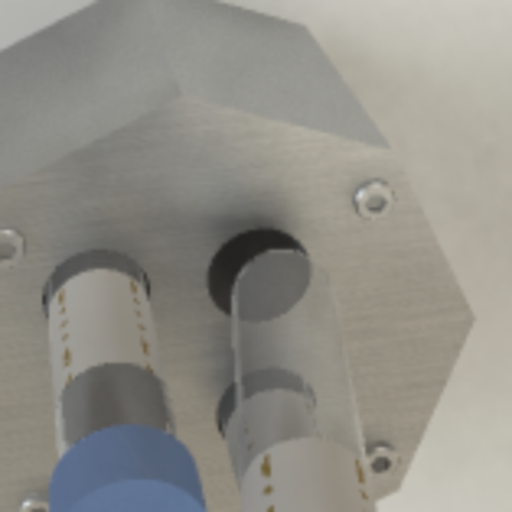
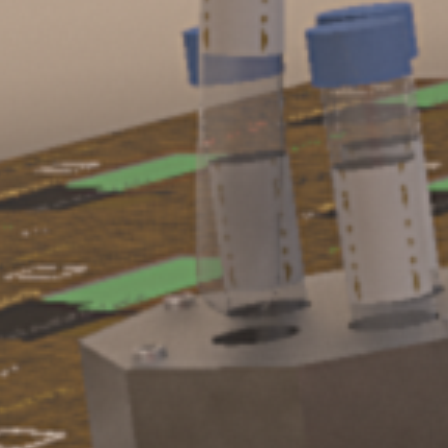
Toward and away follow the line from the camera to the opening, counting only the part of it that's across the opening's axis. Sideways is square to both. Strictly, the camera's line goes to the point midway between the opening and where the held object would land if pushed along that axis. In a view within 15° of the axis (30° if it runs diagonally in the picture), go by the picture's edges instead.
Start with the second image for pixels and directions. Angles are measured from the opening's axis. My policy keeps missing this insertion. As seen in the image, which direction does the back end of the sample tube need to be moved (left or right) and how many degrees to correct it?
Left, 8 degrees
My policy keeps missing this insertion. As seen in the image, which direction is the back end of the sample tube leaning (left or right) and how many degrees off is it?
Right, 8 degrees
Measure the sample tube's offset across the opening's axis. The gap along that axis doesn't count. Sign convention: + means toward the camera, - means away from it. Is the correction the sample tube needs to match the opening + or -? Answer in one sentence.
The correction is -.
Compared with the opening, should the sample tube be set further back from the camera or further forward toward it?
Further back
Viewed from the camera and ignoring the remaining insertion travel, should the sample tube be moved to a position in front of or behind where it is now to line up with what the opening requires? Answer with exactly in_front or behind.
behind
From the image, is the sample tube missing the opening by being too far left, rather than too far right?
Yes
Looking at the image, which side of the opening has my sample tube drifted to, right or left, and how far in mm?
Left, 2.8 mm
